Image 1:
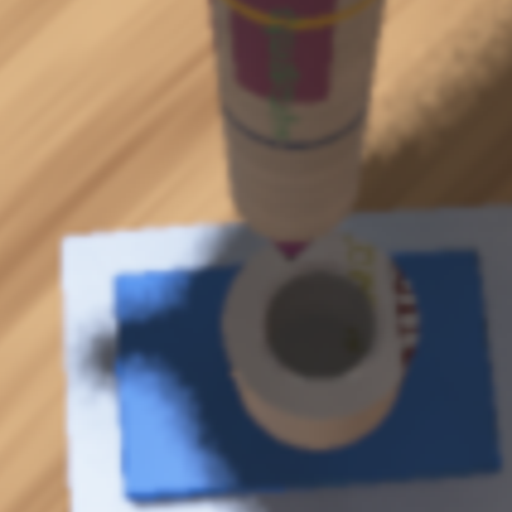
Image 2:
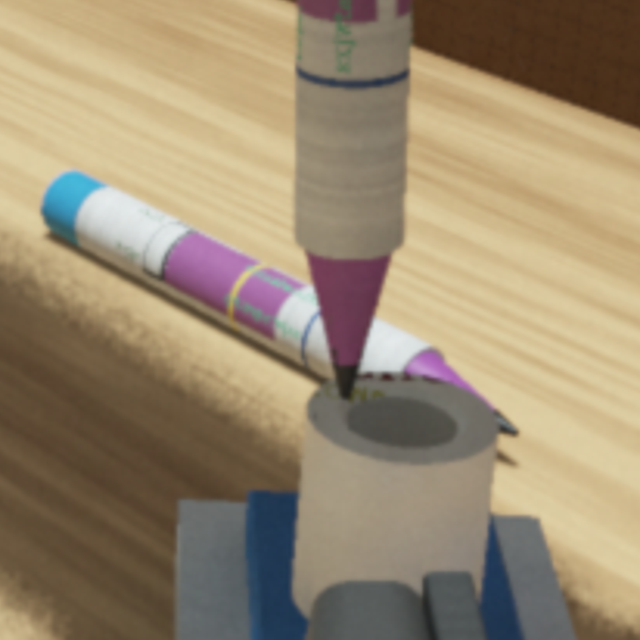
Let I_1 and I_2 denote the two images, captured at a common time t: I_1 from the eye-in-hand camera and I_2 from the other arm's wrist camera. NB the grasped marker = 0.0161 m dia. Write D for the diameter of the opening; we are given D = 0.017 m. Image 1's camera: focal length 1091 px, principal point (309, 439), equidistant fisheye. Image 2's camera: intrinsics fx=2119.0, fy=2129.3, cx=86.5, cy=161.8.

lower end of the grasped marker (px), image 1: (291, 256)
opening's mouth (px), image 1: (320, 322)
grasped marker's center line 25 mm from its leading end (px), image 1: (293, 185)
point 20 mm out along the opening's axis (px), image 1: (322, 285)
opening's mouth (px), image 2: (402, 415)
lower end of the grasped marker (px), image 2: (345, 397)
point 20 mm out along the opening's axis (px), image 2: (413, 296)
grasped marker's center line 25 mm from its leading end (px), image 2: (348, 242)
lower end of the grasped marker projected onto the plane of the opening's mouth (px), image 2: (343, 424)
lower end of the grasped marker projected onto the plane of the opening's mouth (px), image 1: (292, 265)
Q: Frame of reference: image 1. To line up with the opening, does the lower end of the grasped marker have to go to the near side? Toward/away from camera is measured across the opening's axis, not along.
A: yes
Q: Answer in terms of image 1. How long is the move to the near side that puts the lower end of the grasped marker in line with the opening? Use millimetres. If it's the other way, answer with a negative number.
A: 9
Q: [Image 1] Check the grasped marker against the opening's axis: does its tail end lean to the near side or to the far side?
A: far side
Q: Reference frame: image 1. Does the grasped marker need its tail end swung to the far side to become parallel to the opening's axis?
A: no
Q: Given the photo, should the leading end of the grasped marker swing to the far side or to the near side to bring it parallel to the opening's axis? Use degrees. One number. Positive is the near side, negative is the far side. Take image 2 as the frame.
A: -1.1
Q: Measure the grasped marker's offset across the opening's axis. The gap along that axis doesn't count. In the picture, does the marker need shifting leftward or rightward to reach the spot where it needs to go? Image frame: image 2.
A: It needs shifting rightward.
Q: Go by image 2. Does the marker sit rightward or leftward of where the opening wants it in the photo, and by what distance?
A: Leftward, 9 mm
